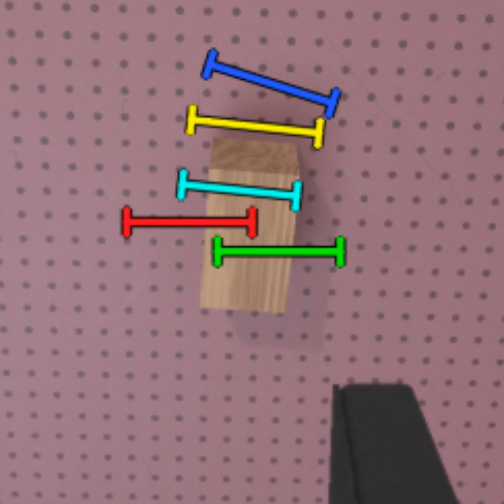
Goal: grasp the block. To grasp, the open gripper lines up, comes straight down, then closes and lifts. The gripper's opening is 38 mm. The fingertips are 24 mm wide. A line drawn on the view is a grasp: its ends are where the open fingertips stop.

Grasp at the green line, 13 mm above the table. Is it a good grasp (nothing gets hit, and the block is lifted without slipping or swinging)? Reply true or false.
false
